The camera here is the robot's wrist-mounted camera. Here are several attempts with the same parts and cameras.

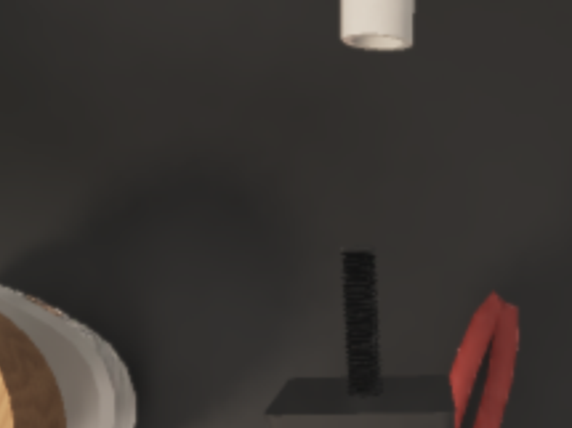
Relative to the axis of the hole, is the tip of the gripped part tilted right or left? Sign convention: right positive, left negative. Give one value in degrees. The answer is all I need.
-3

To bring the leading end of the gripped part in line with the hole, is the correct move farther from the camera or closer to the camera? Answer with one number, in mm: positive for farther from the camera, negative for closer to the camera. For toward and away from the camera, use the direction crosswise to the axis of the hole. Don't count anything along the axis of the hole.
-3

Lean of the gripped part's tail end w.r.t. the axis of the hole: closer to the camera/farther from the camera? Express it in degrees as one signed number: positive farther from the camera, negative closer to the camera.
+2

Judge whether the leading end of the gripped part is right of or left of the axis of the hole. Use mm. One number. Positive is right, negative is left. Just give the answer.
-3
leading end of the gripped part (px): [358, 247]

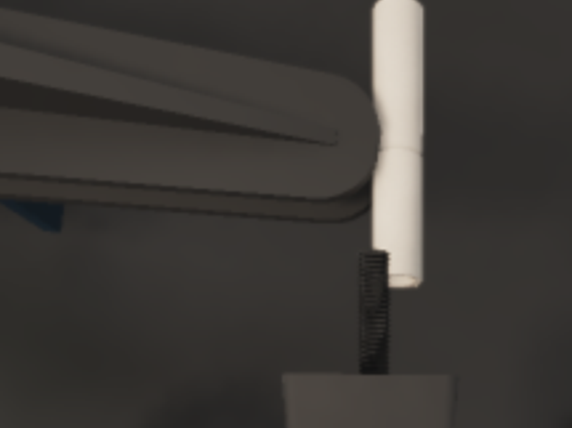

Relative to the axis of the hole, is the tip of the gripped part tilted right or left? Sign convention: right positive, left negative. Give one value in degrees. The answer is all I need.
0

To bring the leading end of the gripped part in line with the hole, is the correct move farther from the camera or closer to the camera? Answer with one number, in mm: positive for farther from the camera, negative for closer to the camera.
+21

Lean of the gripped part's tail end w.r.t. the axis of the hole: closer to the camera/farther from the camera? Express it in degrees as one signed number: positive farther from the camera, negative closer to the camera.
+3

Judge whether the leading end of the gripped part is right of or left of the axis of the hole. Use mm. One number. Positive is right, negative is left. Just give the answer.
-4
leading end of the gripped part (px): [374, 252]

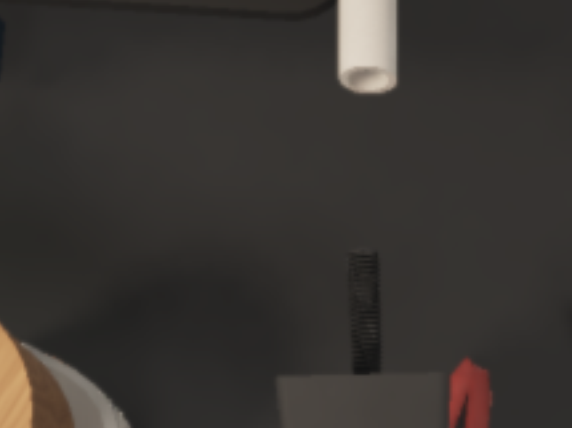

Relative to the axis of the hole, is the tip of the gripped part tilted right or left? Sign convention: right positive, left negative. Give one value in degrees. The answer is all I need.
-2

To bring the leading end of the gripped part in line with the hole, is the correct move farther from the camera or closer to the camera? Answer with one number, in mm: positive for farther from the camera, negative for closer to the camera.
-1

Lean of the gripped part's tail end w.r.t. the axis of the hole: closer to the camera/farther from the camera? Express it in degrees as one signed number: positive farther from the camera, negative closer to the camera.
+1

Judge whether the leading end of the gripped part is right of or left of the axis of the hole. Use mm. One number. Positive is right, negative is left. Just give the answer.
-1
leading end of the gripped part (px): [363, 253]

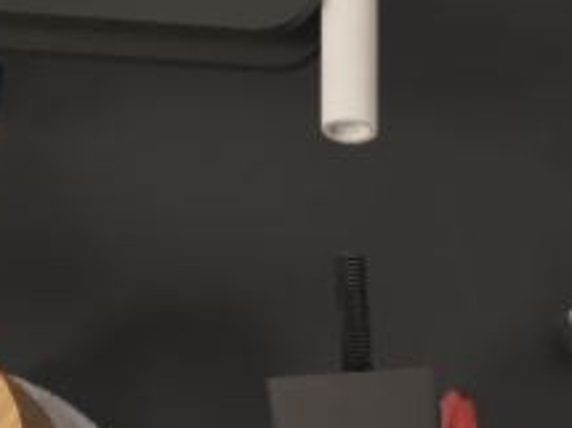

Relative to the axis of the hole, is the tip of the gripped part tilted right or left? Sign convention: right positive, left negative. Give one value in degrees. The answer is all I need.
-4

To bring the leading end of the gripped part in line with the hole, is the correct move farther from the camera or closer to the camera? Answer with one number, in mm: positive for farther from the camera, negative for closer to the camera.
+1

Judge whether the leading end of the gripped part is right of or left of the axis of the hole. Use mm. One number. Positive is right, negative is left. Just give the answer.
0
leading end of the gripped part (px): [348, 256]

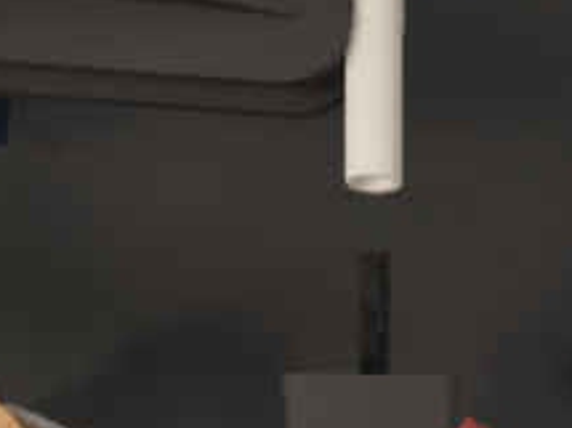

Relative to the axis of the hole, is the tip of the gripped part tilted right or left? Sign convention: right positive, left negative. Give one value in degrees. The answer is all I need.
0

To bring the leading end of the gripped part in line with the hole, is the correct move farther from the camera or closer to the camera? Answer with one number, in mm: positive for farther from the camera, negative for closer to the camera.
0

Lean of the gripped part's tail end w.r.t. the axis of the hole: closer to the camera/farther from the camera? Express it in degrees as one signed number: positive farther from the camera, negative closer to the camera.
0

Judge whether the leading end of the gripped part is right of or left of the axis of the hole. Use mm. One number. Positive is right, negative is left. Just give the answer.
0
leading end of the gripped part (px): [374, 252]

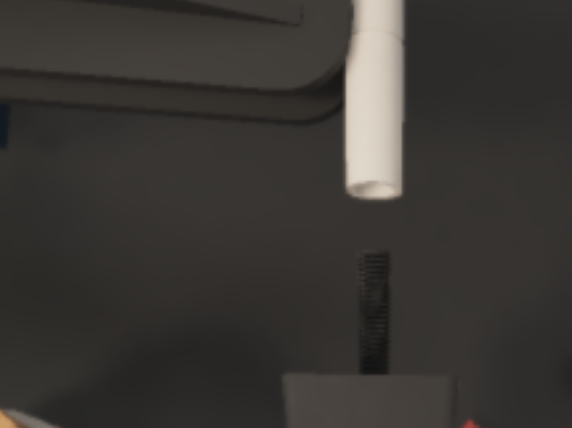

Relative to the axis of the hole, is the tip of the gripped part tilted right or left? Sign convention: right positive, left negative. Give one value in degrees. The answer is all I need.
0

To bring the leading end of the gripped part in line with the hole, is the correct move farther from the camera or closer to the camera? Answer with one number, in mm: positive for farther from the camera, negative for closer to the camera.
0

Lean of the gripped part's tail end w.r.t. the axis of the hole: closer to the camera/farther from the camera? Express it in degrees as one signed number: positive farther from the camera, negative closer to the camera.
0

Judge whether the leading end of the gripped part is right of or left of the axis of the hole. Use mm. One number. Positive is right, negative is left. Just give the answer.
0
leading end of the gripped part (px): [374, 252]

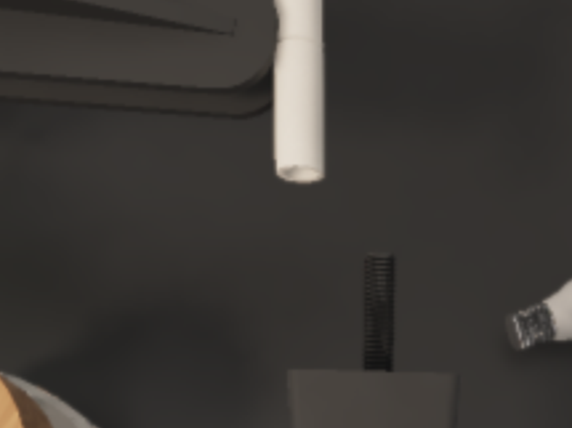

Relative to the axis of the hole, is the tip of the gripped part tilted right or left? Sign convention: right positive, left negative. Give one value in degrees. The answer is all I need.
+1

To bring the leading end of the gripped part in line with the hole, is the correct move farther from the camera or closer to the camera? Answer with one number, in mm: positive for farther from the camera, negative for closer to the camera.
+27

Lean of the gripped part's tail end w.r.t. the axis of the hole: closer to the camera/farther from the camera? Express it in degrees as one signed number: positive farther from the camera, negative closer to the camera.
-3

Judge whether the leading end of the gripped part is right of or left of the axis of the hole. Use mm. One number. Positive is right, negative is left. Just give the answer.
+15
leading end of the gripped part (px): [379, 256]

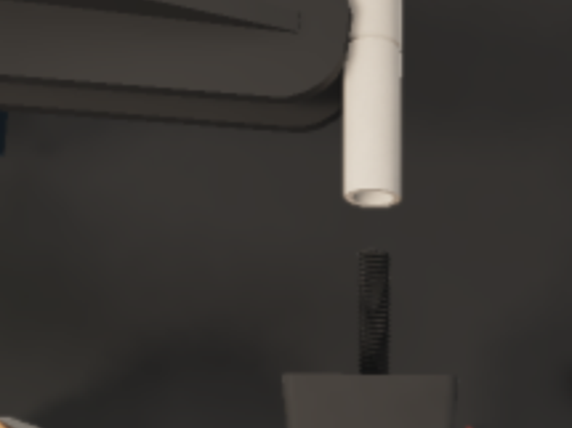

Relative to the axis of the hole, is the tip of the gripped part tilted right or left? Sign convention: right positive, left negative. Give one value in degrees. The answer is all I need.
0

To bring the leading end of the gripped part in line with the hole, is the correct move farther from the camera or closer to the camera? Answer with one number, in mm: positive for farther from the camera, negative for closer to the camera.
-1

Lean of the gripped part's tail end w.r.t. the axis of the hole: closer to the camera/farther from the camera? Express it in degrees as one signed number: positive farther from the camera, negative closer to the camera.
0

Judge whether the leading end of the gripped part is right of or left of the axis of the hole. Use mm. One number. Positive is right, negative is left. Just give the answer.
0
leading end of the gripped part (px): [374, 252]
